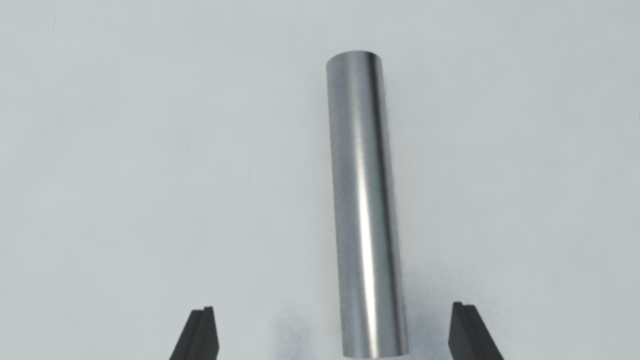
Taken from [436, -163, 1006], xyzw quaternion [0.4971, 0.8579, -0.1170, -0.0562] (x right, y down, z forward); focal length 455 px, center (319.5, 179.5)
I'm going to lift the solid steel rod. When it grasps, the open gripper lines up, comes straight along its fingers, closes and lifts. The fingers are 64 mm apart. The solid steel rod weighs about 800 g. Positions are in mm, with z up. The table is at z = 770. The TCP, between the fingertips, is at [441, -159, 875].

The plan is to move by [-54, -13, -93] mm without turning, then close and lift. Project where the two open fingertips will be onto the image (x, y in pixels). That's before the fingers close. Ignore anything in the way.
[298, 205] and [426, 203]

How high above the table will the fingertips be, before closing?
12 mm

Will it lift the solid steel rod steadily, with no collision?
Yes.

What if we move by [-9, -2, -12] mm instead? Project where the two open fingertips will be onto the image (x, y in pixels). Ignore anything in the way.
[235, 294] and [446, 290]
